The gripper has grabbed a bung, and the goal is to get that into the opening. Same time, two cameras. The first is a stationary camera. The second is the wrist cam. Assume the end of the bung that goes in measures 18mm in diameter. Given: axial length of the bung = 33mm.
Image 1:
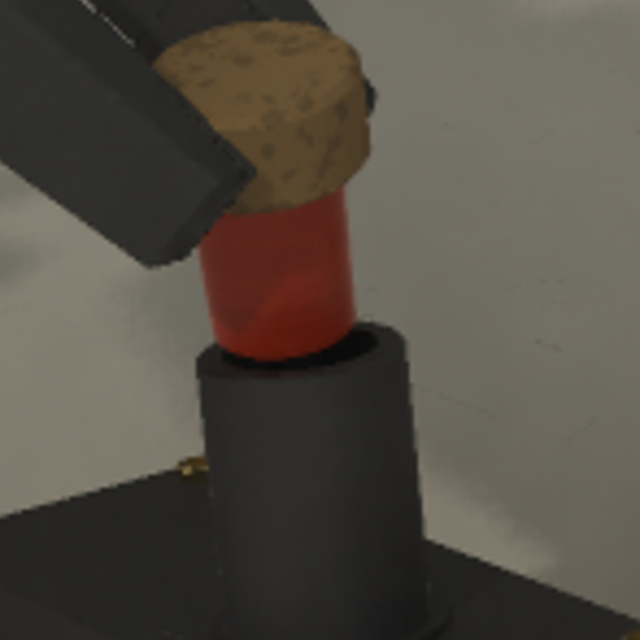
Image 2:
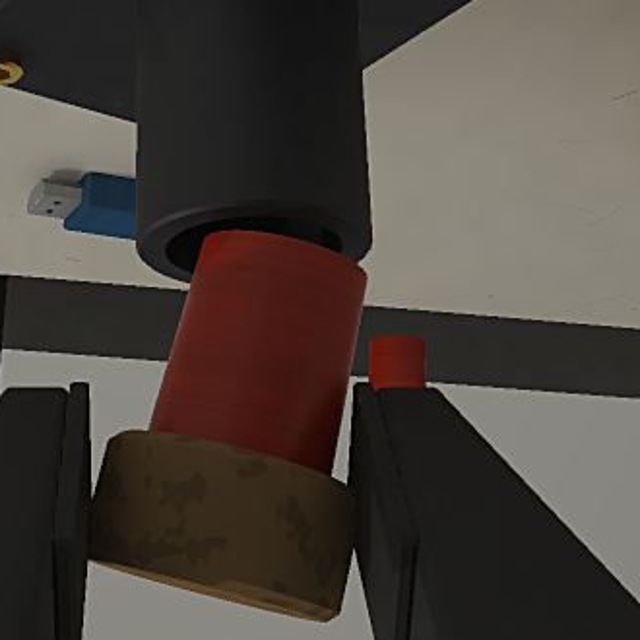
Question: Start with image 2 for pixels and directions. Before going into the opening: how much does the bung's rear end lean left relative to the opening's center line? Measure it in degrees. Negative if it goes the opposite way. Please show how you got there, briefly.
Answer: Tip at x=285, y=261
30 mm back along its center line: x=214, y=557
If it were straight, that would be at x=296, y=564
The difference has a component of 82.3 px left
At about 10.71 px/mm, that's 82.3 / 10.71 = 7.7 mm
Its rear end leans asin(7.7 / 30) = 15° that way, so its tip points right
=> 15

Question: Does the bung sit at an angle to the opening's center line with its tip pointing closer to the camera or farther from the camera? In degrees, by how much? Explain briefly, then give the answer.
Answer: If it were straight, the bung would be seen about 69° from end-on
It's seen about 74° from end-on
Its rear end leans 74 - 69 = 5° farther from the camera, so its tip points closer to the camera
=> Closer, 5°

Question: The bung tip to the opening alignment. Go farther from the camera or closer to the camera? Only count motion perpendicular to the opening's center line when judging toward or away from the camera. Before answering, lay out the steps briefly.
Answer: Image 2: tip at x=285, y=261, opening at x=253, y=250
Image 1: tip at x=284, y=320, opening at x=300, y=348
Let g be the gap along the axis, d the offset away from image 2's camera, and s the offset to the right in image 2
s ≈ 3.1 mm
In image 2 it looks 1.1 mm out along the axis: 0.93 g + 0.37 d = 1.1
In image 1 it looks -1.5 mm across the axis (right is positive): 0.92 d + 0.38 s = -1.5
Solving: g = 2.3 mm, d = -2.9 mm
=> Farther
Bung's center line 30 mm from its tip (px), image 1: x=252, y=93
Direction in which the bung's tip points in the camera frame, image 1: [0.09, 0.86, 0.50]
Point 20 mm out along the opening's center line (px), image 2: x=258, y=440
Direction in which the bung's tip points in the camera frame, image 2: [0.25, -0.93, 0.26]
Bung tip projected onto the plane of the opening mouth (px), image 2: x=284, y=239
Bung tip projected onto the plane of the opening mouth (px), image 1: x=286, y=340
